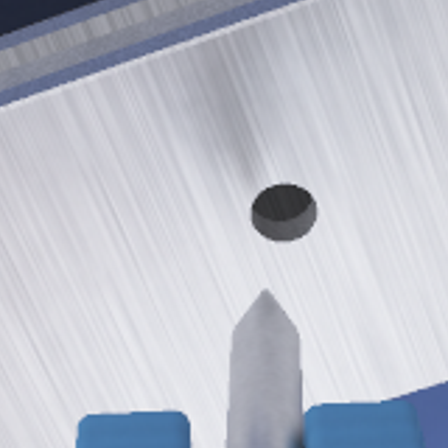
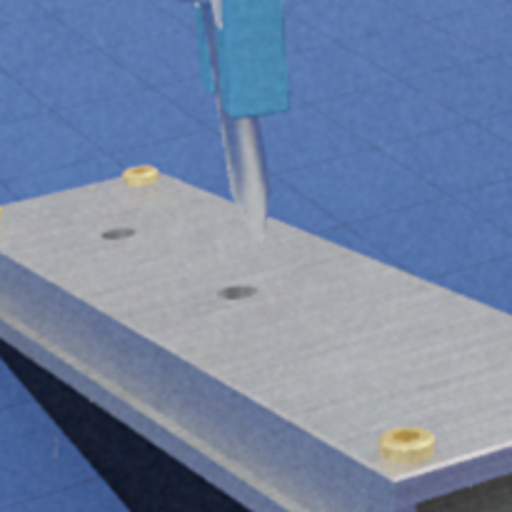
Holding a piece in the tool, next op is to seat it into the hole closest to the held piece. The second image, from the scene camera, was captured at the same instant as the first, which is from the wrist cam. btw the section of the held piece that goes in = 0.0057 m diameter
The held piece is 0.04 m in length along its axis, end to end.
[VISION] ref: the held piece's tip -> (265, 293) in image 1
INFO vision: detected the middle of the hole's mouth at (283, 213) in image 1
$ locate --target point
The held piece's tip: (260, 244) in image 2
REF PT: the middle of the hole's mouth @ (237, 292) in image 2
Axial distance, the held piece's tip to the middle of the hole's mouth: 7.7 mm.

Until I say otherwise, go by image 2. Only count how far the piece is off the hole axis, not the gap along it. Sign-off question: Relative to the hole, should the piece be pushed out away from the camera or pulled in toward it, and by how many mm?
Out away from the camera, 1.6 mm

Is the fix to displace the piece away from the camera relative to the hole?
Yes
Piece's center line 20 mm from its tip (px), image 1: (265, 416)
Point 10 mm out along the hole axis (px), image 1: (293, 271)
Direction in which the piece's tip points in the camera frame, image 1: [0.06, -0.34, 0.94]
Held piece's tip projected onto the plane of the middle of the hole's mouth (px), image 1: (259, 248)

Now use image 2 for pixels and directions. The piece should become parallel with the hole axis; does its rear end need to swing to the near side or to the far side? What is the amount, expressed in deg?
Far side, 5°

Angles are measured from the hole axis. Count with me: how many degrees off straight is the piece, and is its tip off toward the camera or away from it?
5 degrees, away from the camera.
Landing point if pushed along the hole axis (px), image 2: (263, 293)
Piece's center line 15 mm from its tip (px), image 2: (244, 149)

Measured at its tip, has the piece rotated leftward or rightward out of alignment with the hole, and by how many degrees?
Rightward, 4°

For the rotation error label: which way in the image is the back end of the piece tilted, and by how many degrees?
Left, 4°
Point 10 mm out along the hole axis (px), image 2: (232, 228)

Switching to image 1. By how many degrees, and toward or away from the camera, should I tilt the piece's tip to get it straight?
6 degrees, toward the camera.

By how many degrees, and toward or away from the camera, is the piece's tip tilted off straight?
6 degrees, away from the camera.
